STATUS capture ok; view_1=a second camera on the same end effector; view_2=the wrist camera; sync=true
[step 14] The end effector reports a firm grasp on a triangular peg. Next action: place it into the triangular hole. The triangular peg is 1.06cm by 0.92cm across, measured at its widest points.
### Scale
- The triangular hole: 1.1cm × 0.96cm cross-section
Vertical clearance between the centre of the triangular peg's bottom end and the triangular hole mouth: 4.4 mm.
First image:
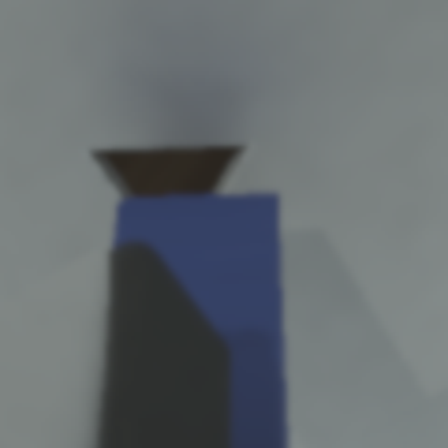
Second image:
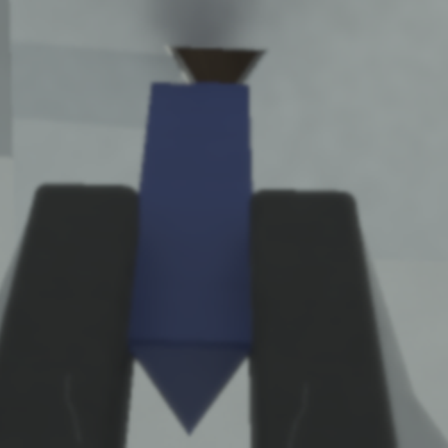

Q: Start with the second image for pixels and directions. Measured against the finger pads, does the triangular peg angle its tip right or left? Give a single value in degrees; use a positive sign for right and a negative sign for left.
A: 0.0
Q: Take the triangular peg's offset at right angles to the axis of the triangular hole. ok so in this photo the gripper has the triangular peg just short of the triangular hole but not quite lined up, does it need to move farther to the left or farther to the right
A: farther to the right
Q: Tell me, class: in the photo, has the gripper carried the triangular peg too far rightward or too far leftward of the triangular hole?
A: It has carried it too far leftward.
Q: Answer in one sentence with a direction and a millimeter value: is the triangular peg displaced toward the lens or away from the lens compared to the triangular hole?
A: It is displaced 1.5 mm away from the lens.
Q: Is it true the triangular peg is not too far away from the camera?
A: No
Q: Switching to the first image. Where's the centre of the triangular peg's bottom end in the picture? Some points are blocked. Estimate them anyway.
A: [201, 233]
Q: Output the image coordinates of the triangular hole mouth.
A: [170, 191]
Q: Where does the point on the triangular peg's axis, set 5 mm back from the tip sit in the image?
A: [199, 274]
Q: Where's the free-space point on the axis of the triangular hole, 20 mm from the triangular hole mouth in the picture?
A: [159, 363]
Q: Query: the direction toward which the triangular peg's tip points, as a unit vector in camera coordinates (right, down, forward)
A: [0.04, -0.27, 0.96]
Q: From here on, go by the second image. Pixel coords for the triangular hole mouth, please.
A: [216, 74]
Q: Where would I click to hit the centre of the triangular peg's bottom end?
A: [200, 106]
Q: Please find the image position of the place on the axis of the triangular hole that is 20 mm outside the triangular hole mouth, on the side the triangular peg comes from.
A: [214, 179]
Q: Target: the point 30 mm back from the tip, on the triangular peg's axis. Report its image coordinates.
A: [192, 293]
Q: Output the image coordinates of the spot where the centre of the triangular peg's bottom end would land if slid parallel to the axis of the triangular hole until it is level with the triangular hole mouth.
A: [200, 85]
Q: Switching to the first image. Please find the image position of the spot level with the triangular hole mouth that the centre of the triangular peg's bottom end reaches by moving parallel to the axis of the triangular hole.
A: [202, 200]
